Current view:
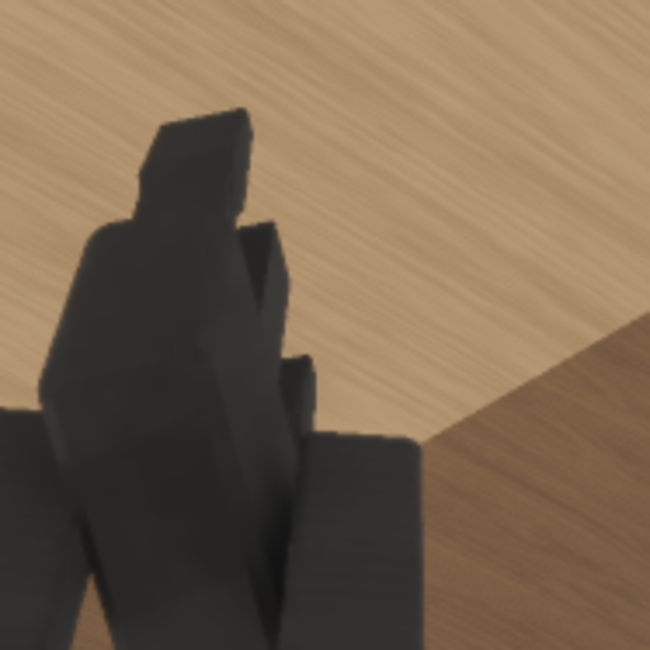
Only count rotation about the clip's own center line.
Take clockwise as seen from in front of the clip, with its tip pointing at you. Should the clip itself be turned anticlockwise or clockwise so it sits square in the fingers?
Anticlockwise
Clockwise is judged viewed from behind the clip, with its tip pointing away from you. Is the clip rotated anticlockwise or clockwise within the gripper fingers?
Anticlockwise
